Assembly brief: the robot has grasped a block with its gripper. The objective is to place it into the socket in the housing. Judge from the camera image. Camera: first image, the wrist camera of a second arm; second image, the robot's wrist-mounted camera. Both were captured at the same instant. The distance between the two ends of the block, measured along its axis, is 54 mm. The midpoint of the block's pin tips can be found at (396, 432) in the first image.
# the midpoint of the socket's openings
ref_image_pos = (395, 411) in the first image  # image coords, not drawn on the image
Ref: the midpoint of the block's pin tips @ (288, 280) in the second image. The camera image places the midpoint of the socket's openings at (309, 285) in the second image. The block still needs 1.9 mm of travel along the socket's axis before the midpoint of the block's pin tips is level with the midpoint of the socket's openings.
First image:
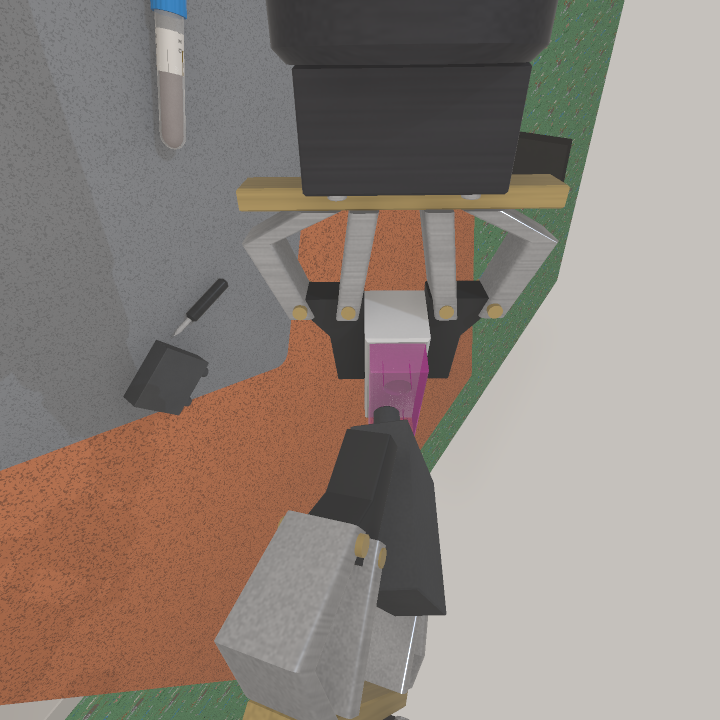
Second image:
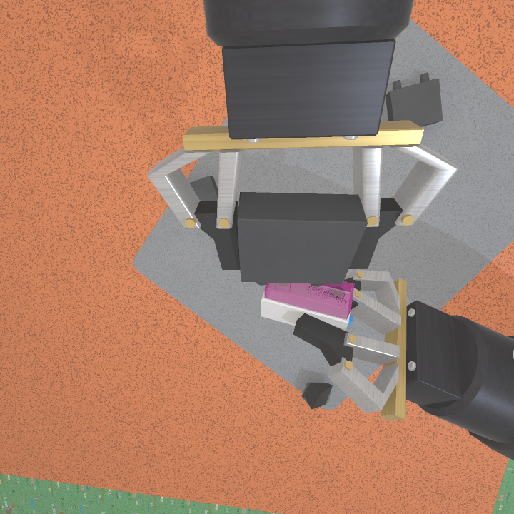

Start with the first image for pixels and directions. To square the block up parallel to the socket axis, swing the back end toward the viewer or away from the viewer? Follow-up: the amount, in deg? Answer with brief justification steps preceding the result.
Leading end at (396, 432)
50 mm back along its center line: (403, 589)
If it were straight, that would be at (405, 589)
The difference has a component of 0.5 px toward the viewer
At about 0.5 px/mm, that's 0.5 / 0.5 = 1.0 mm
Its back end leans asin(1.0 / 50) = 1° that way, so its leading end points away from the viewer
So: Away, 1°
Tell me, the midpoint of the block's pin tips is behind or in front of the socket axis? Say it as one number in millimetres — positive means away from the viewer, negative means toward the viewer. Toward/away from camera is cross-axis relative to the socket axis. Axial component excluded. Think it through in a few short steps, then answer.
The first image: leading end at (396, 432), socket at (395, 411)
The second image: leading end at (288, 280), socket at (309, 285)
Let g be the gap along the axis, d the offset away from the first image's camera, and s the offset to the right in the first image
s ≈ 0.0 mm
In the first image it looks 7.4 mm out along the axis: 0.87 g + 0.48 d = 7.4
In the second image it looks -11.7 mm across the axis (right is positive): -1.0 d + 0.08 s = -11.7
Solving: g = 2.1 mm, d = 11.7 mm
So: 11.7
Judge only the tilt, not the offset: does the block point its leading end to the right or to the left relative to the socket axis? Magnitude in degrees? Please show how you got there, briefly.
Leading end at (396, 432)
50 mm back along its center line: (403, 589)
If it were straight, that would be at (405, 589)
The difference has a component of 2.5 px to the left
At about 3.49 px/mm, that's 2.5 / 3.49 = 0.7 mm
Its back end leans asin(0.7 / 50) = 1° that way, so its leading end points to the right
So: Right, 1°
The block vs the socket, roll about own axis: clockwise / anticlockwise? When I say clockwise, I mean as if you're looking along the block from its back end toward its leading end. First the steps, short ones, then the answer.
Across its leading end, its midline runs from (384, 433) to (407, 430)
Matched to the socket, that would run from (384, 431) to (407, 432)
So it's rolled about 16° anticlockwise
So: Anticlockwise
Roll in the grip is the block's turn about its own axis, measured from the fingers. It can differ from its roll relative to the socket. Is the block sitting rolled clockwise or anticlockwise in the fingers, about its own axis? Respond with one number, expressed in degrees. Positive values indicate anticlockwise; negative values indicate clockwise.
0
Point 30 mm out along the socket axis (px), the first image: (400, 500)
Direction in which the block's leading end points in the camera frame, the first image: [0.01, -0.80, 0.60]
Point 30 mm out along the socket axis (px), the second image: (317, 251)
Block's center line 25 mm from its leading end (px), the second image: (293, 251)
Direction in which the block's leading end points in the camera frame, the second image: [-0.01, 0.63, 0.78]
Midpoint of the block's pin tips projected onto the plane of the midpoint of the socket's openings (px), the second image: (288, 282)
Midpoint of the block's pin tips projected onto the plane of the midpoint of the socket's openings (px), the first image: (395, 427)
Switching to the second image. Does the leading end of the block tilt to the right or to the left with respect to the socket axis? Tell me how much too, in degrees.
Left, 1°
